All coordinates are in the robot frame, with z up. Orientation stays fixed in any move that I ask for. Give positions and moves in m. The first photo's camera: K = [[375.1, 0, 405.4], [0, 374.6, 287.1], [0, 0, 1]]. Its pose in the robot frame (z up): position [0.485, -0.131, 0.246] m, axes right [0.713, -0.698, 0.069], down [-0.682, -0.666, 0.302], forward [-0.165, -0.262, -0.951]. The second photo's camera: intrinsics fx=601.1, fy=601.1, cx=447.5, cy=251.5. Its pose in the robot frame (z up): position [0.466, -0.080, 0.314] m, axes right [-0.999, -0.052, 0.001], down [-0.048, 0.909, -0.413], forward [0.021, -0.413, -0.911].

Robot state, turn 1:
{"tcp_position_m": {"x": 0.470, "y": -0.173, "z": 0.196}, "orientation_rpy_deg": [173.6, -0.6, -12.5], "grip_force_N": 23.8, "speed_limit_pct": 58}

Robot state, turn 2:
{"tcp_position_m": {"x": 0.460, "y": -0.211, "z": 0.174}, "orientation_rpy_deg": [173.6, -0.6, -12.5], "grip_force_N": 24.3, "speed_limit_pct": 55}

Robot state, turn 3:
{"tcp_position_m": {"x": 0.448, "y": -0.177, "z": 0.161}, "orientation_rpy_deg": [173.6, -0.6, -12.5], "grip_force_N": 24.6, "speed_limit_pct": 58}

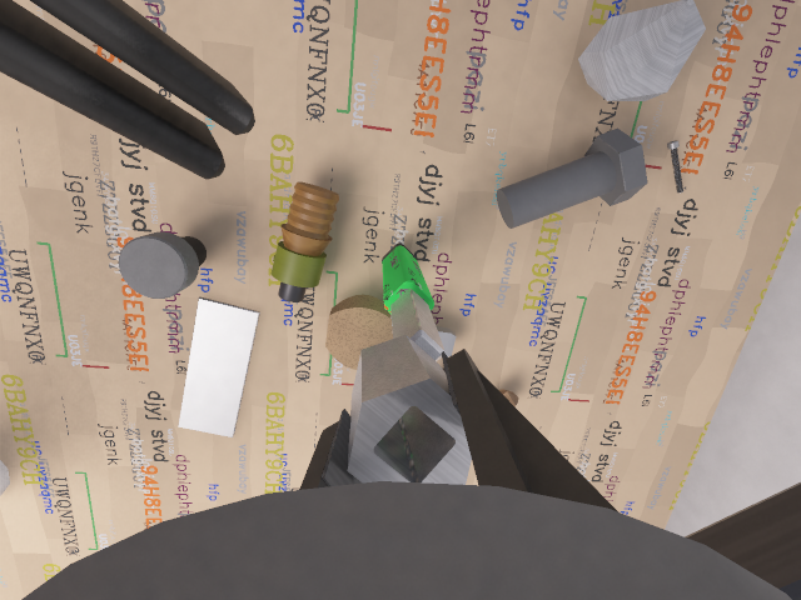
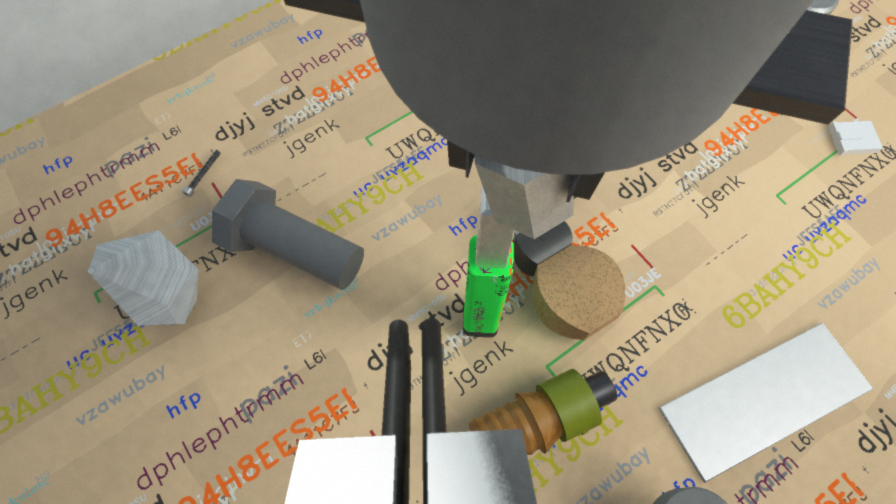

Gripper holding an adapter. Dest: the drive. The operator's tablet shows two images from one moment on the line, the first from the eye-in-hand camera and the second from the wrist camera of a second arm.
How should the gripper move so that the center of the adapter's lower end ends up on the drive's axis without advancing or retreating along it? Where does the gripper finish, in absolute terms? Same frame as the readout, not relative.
{"x": 0.458, "y": -0.178, "z": 0.161}
